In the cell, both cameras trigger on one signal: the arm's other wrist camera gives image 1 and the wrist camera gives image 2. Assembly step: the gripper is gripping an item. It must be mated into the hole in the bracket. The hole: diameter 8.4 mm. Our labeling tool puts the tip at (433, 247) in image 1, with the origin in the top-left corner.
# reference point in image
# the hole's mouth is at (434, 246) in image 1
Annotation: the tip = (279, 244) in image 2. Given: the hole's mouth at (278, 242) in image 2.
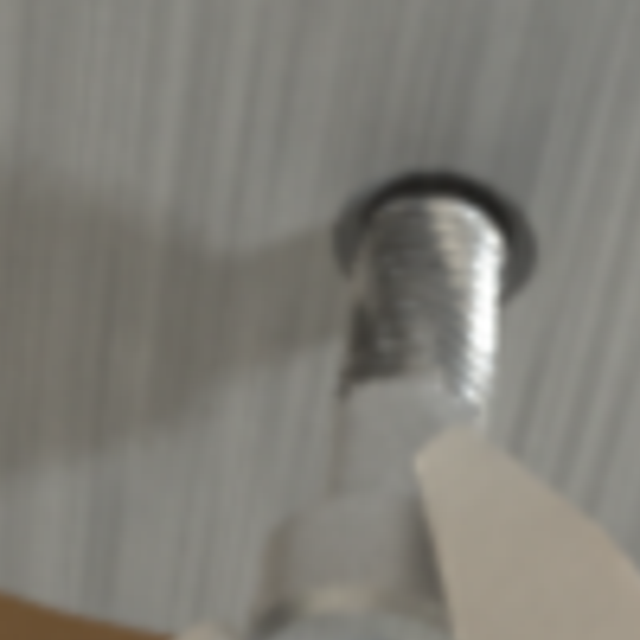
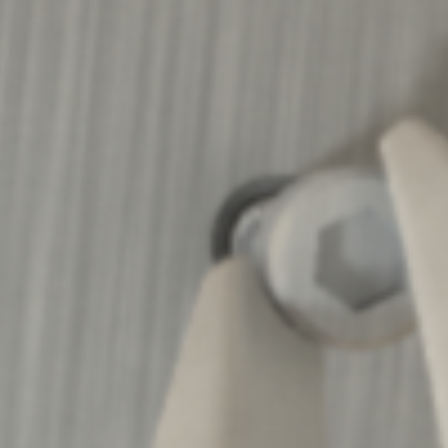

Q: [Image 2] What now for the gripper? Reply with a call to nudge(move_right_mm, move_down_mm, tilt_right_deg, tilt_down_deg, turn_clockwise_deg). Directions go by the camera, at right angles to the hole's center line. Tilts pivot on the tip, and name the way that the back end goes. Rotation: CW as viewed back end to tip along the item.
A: nudge(-0.1, -0.1, 0, 0, 0)
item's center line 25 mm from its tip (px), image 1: (383, 597)
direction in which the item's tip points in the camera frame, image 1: [0.15, -0.72, 0.67]
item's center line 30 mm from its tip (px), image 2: (360, 259)
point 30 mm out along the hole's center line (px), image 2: (359, 256)
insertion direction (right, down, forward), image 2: [-0.15, 0.02, 0.99]
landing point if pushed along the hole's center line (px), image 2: (279, 243)
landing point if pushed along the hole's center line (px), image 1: (433, 245)
